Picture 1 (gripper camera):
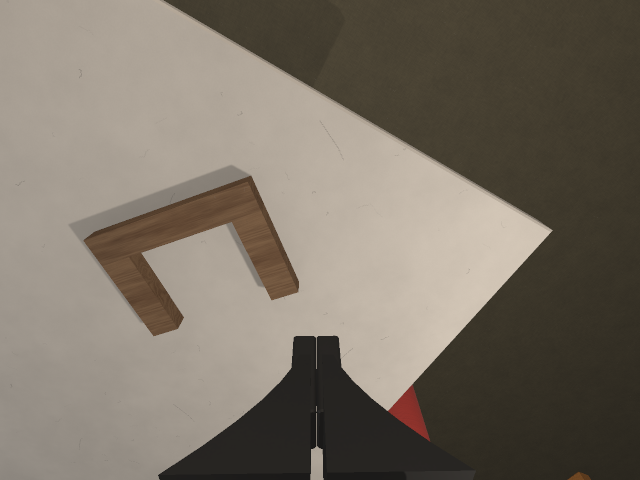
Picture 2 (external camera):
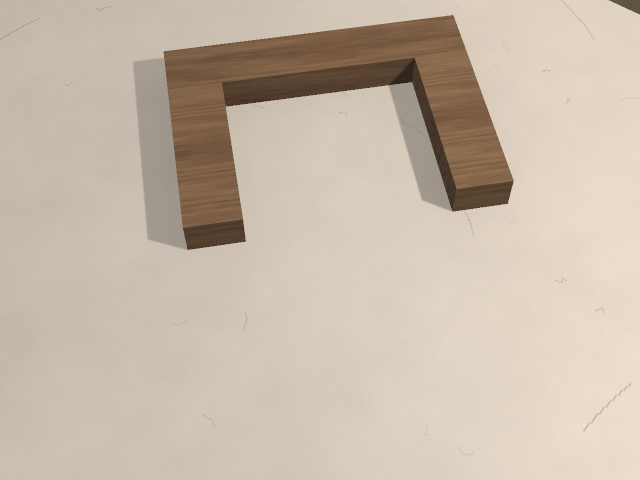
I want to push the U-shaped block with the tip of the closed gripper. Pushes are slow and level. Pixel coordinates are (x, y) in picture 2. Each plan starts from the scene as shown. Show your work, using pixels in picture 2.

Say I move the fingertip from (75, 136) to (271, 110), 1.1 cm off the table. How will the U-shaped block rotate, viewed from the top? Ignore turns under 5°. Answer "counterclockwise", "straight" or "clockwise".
Center of mass: (324, 105)
Looking along the push, its line passes 0.1 cm right of the center of mass.
That leaves almost no lever to turn it.
Answer: straight

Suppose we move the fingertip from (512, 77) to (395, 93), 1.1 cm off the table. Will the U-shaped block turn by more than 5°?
Center of mass: (324, 105)
The line of the push goes through the center of mass.
That leaves almost no lever to turn it.
Answer: No.

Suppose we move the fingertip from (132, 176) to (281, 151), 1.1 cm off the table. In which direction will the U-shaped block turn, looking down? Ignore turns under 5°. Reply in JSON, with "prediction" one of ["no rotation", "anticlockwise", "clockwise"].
Center of mass: (324, 105)
Looking along the push, its line passes 2.6 cm right of the center of mass.
Pushing on the right turns it counterclockwise.
Answer: {"prediction": "anticlockwise"}
